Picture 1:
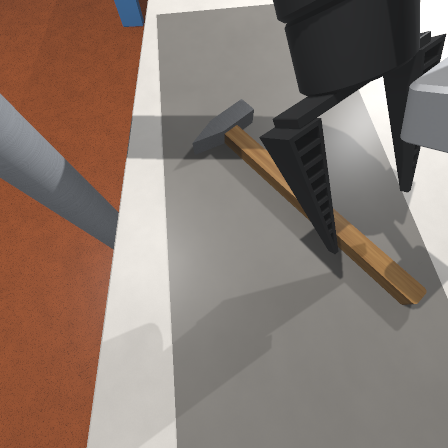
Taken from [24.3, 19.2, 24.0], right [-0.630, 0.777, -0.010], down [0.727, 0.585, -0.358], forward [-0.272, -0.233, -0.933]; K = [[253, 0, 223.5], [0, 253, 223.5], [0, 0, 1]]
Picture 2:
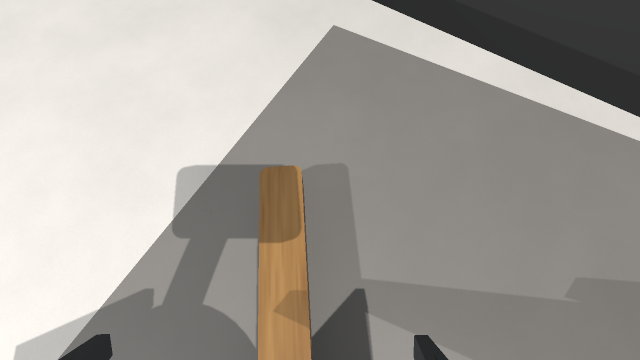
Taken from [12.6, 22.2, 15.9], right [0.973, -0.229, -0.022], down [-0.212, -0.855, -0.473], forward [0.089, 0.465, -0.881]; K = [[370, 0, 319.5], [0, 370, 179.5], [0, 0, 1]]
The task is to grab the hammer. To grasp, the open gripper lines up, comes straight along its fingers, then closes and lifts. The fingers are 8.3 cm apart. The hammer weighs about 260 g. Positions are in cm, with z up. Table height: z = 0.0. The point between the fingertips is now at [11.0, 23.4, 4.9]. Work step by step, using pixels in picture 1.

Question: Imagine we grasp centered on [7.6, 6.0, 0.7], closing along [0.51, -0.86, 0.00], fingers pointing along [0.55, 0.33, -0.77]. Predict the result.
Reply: Open fingertips: [193, 120] and [264, 128]
Their height above the table: 0.7 cm
Way in: clear.
The fingers overlap it by 2.1 cm from their tips.
Width at the pads: 3.7 cm
Once gripped, the pads press on it head-on.
Weight: about 260 g
Center of mass: [239, 137]
The pads can hold that.
Answer: It's held firmly, and lifts cleanly.
